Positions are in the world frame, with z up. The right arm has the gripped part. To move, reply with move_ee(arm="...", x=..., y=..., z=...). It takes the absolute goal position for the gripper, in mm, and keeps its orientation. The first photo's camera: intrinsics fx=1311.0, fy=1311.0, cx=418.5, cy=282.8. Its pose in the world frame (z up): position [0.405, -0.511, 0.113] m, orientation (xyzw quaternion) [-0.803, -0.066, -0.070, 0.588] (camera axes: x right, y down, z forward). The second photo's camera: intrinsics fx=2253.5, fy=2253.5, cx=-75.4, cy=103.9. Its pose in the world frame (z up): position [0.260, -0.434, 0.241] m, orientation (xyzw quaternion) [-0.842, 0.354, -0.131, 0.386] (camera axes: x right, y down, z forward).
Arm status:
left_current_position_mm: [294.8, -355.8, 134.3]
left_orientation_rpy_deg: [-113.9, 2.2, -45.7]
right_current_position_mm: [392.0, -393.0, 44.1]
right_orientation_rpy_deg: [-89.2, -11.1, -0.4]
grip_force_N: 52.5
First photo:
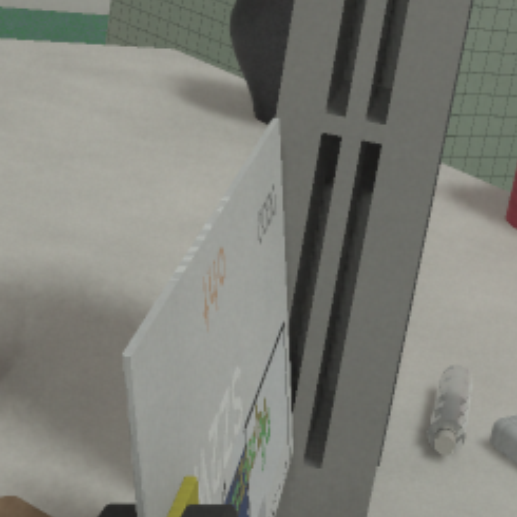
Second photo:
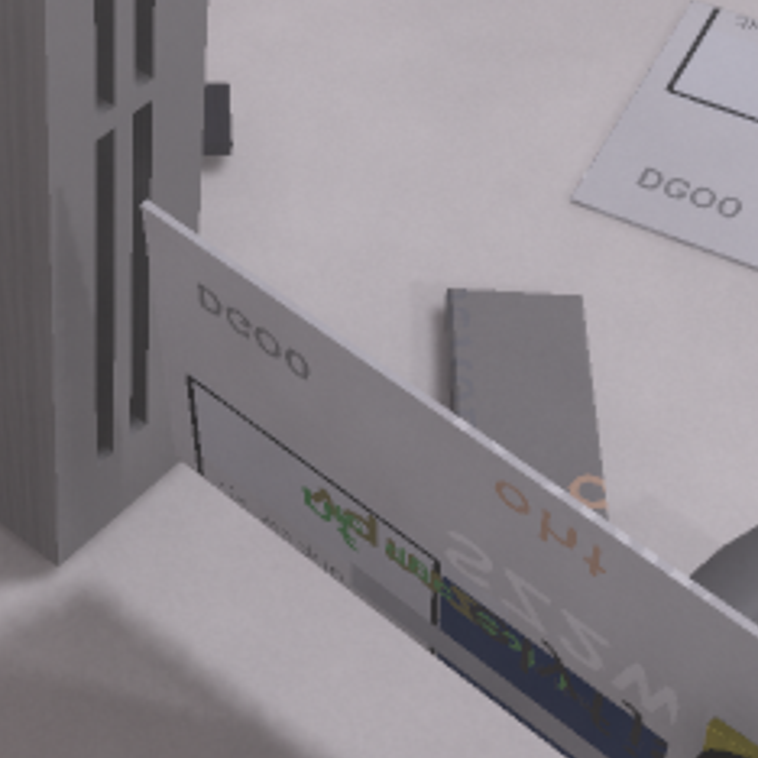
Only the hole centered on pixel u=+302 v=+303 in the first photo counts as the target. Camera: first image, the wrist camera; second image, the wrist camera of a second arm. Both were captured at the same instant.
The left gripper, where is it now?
[294.8, -355.8, 134.3]
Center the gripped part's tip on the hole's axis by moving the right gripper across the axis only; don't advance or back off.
move_ee(arm="right", x=394.5, y=-393.0, z=39.0)
